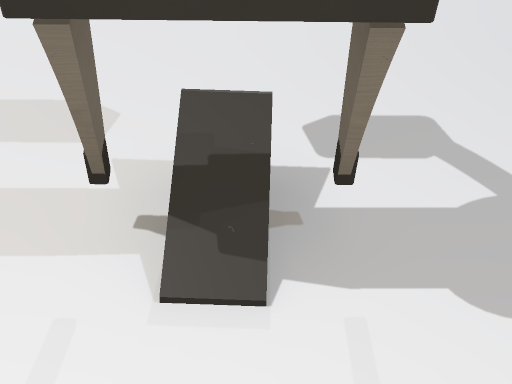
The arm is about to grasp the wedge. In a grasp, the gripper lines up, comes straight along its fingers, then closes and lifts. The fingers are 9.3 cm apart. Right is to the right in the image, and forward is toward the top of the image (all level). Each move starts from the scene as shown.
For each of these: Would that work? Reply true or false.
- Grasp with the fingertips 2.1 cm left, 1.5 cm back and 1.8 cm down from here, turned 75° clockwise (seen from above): false
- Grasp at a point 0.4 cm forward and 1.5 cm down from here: true
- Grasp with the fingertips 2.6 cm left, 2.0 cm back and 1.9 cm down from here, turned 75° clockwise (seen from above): false
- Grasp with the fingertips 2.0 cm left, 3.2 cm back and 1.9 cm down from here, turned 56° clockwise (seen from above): false
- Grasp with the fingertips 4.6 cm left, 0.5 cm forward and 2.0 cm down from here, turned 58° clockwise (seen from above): false
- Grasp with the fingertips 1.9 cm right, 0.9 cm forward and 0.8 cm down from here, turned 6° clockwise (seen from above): true
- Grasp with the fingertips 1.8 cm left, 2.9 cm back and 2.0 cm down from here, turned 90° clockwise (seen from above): false
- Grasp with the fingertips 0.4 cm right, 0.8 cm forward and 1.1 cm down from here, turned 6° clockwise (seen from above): true
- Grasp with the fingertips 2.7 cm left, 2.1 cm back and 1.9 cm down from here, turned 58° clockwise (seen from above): false
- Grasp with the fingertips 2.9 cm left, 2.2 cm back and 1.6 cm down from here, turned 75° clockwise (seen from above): false
